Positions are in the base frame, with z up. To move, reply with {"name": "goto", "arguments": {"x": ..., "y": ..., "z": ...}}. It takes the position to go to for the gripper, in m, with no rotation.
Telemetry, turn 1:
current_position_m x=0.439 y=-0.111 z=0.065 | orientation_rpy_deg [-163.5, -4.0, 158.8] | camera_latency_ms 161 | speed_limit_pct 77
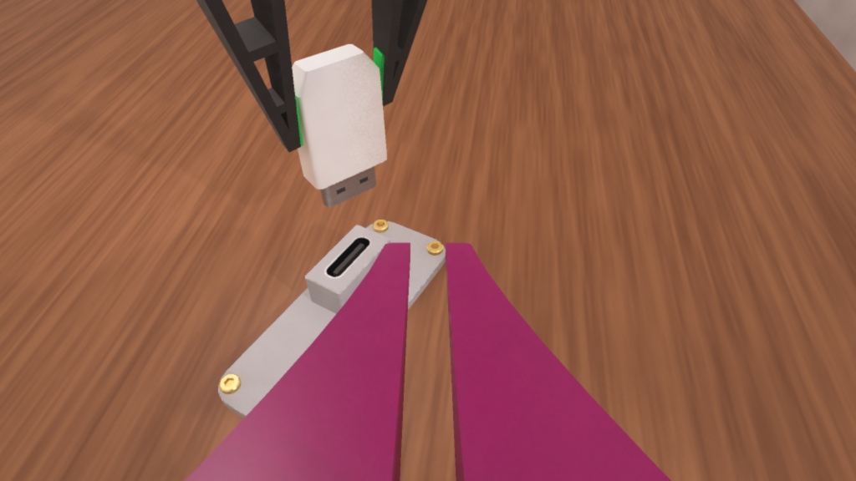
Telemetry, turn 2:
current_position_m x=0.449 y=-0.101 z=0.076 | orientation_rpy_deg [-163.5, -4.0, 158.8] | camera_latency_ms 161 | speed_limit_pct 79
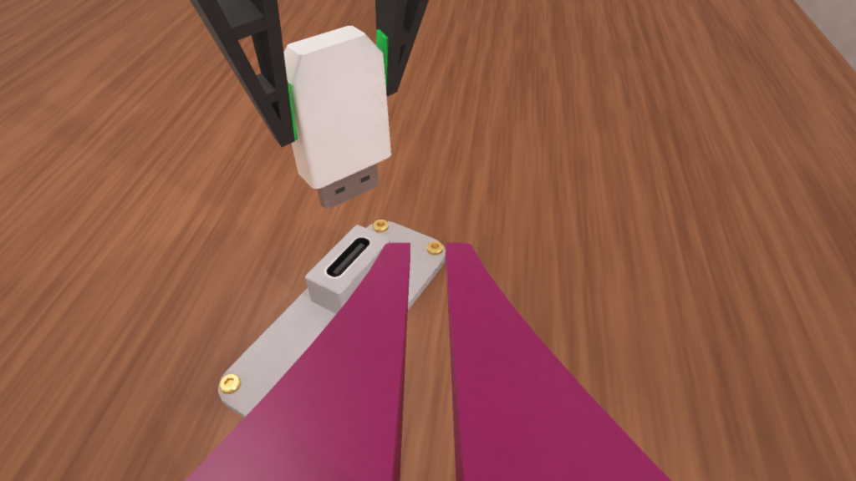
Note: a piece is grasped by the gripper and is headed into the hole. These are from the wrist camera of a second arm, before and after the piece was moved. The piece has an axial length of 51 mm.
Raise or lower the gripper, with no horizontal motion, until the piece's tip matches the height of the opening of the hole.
{"name": "goto", "arguments": {"x": 0.449, "y": -0.101, "z": 0.045}}
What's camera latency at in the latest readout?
161 ms
